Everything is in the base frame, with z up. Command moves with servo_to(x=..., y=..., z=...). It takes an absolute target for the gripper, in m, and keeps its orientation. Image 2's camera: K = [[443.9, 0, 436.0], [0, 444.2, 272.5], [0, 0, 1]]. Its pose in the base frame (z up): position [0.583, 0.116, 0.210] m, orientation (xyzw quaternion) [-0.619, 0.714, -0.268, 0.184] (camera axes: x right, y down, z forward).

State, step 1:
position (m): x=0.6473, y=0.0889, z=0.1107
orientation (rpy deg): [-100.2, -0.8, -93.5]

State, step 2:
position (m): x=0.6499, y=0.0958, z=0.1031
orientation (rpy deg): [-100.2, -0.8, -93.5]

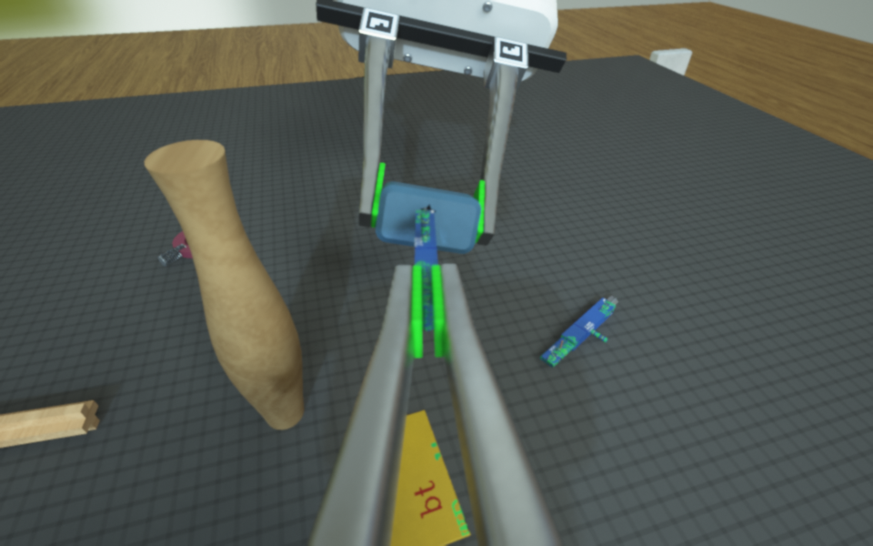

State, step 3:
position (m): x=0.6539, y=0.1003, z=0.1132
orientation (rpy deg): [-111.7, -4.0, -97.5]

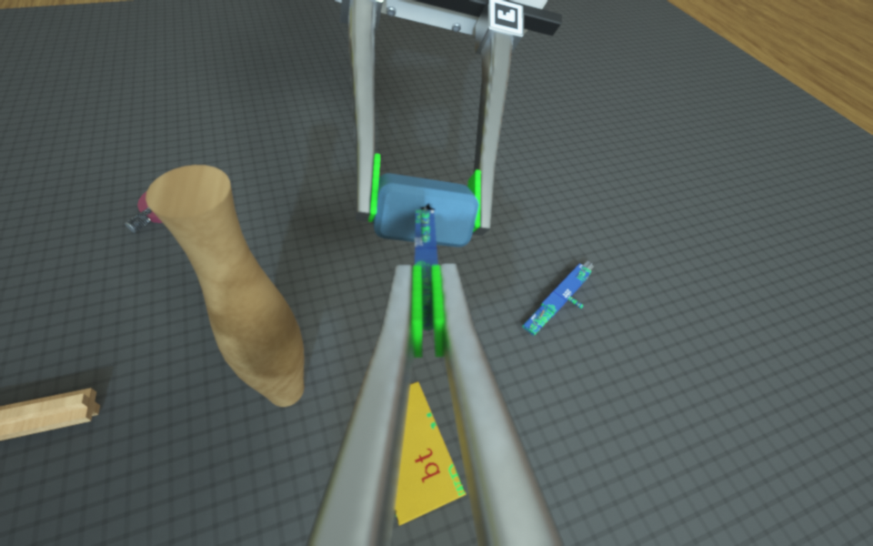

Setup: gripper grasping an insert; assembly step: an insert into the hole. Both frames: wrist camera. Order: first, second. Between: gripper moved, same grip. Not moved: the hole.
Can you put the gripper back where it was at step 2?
servo_to(x=0.6499, y=0.0958, z=0.1031)

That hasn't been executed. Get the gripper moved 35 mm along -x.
servo_to(x=0.6189, y=0.1003, z=0.1132)

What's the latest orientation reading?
[-111.7, -4.0, -97.5]

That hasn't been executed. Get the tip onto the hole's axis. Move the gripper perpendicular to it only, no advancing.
servo_to(x=0.6538, y=0.0989, z=0.1129)
